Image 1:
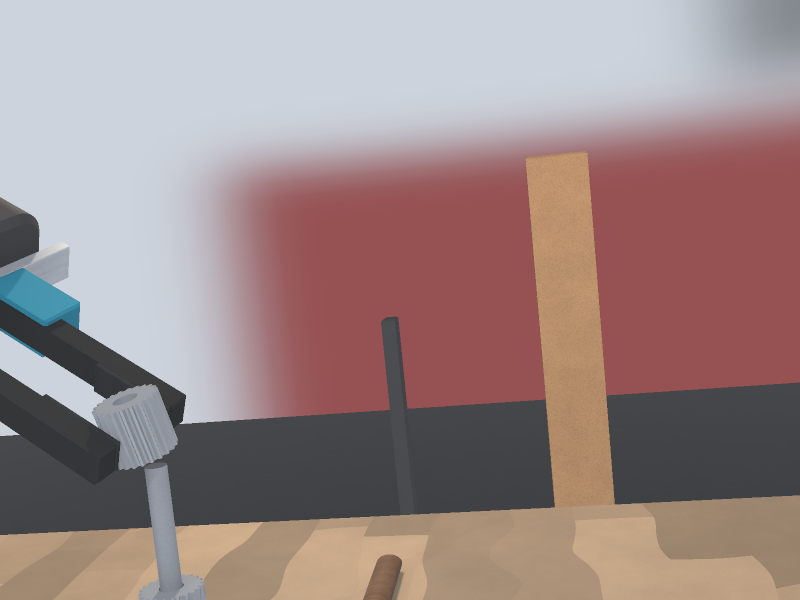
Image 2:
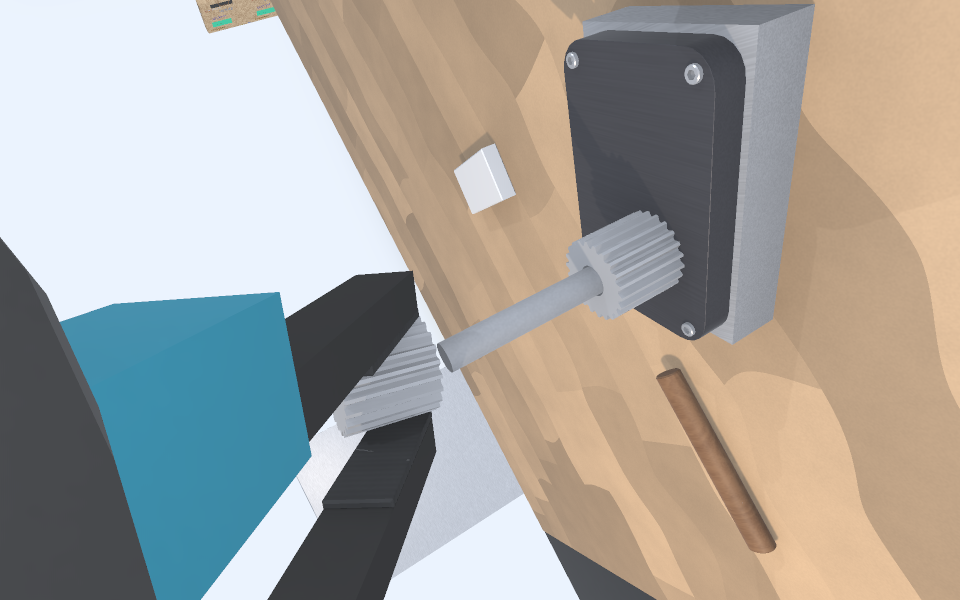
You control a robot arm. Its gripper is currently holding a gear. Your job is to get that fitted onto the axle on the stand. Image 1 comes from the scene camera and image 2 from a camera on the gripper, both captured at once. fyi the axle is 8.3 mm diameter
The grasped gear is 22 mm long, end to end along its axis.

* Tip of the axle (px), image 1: (155, 465)
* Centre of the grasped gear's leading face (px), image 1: (146, 452)
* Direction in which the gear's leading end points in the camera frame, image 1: [0.28, 0.92, 0.28]
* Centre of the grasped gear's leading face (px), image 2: (422, 361)
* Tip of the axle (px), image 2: (444, 358)
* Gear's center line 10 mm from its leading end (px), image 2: (384, 371)
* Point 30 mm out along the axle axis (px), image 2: (333, 415)
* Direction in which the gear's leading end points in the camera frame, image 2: [0.88, -0.20, 0.44]
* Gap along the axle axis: 5.7 mm
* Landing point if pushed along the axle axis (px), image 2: (442, 350)
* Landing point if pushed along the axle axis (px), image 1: (148, 467)
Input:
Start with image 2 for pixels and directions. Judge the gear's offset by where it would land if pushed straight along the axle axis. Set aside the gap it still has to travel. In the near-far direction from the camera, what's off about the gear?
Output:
It's too near the camera.
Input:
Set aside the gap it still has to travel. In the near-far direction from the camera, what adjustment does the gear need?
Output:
Move it farther from the camera.
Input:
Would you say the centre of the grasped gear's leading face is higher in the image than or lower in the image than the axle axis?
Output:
Higher
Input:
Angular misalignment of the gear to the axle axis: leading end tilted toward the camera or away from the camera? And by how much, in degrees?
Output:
Away, 9.0 degrees
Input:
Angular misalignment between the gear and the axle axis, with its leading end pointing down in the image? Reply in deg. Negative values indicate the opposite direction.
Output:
12.1
